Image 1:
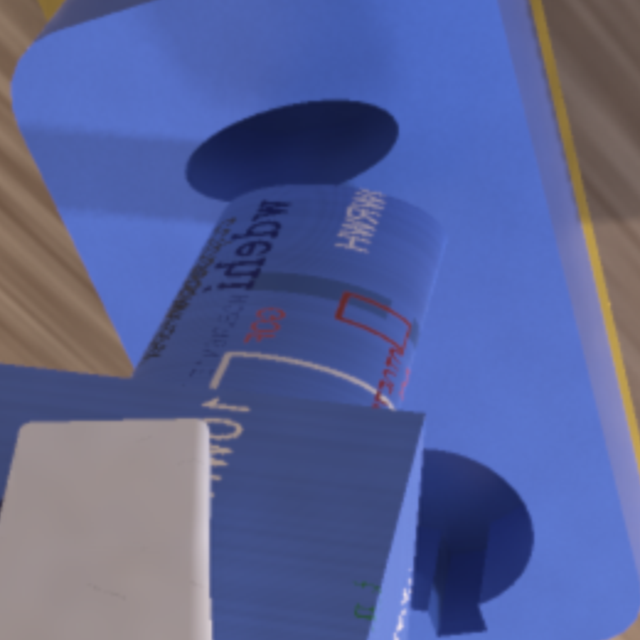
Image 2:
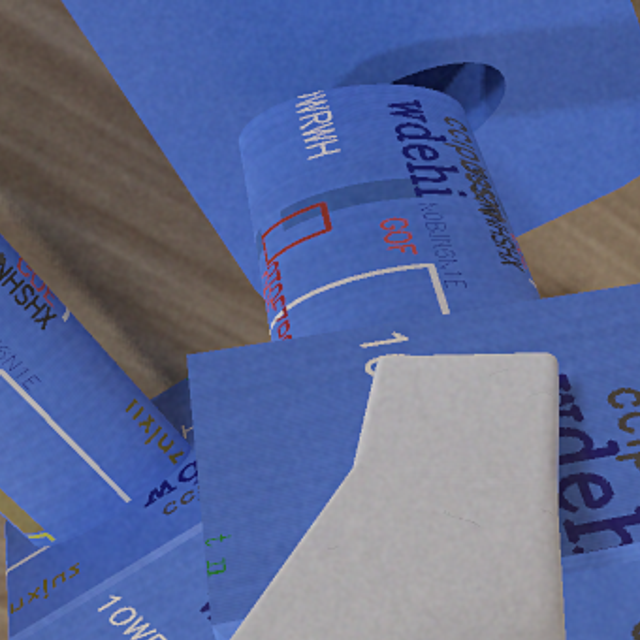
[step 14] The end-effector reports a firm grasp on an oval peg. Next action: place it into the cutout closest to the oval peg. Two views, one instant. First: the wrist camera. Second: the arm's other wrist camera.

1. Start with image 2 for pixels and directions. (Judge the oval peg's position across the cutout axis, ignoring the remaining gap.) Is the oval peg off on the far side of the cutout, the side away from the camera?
No
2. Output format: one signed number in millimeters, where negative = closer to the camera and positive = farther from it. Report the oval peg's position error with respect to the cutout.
-6.7
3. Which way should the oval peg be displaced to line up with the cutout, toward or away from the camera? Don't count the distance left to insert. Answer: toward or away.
away
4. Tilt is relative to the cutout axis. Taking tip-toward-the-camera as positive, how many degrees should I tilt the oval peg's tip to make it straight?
-4 degrees
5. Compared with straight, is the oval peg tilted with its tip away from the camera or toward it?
It's tilted with its tip toward the camera.
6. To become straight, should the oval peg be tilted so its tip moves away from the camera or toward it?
It should be tilted so its tip moves away from the camera.
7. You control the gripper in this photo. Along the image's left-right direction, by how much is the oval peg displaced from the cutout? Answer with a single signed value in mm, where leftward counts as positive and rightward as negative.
+7.9 mm
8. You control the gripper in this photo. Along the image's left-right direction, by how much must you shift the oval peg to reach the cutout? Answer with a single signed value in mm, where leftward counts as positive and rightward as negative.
-7.9 mm
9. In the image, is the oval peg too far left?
Yes
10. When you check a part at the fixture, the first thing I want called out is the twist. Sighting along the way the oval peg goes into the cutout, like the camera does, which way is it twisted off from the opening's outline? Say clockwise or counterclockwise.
clockwise
